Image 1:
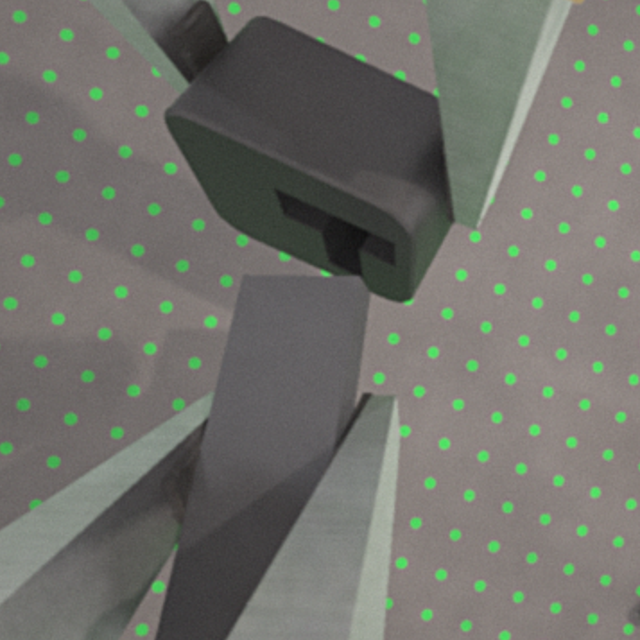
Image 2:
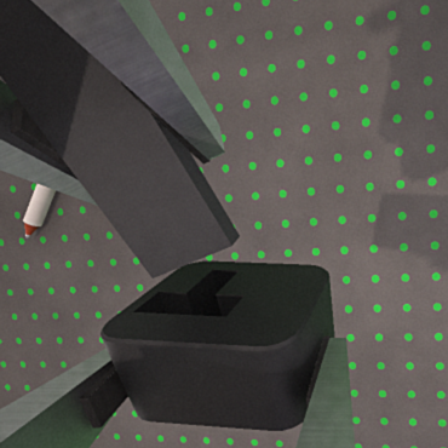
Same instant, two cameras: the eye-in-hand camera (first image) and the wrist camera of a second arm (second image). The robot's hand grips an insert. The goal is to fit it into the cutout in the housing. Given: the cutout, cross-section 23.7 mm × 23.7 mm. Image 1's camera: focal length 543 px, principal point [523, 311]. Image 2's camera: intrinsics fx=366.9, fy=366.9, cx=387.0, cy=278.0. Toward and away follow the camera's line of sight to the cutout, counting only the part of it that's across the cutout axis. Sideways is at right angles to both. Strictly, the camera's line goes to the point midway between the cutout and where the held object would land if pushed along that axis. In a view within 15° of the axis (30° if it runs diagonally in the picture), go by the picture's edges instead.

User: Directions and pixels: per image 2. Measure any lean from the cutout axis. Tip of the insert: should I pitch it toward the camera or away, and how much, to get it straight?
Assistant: Away, 11°
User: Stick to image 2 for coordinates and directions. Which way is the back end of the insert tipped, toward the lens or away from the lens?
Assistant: Away from the lens
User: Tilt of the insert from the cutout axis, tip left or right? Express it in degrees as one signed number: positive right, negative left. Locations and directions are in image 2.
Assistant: 17
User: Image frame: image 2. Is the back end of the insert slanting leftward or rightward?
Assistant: It slants leftward.
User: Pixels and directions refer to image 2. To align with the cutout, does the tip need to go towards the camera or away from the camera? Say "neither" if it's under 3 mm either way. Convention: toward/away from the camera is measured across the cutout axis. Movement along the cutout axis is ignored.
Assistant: towards
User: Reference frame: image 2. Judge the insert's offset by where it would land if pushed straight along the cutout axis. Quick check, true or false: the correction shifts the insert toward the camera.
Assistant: True
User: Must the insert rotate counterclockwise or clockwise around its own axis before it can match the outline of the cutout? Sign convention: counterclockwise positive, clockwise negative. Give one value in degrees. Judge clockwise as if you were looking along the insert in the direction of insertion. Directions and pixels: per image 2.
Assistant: -12
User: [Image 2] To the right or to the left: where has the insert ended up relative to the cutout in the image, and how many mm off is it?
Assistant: To the right, 3.1 mm
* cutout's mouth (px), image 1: [341, 246]
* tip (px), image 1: [321, 299]
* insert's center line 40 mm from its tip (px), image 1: [284, 510]
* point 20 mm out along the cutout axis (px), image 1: [286, 332]
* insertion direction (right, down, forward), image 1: [0.36, -0.84, 0.41]
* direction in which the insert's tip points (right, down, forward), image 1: [0.02, -0.92, 0.38]
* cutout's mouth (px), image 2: [204, 289]
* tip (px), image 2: [206, 247]
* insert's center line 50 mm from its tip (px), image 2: [74, 42]
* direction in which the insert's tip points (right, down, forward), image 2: [0.35, 0.83, 0.43]
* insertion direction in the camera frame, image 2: [0.00, 0.88, 0.47]
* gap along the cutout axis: 9.8 mm
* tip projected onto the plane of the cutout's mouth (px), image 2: [214, 279]
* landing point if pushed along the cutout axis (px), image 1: [345, 260]
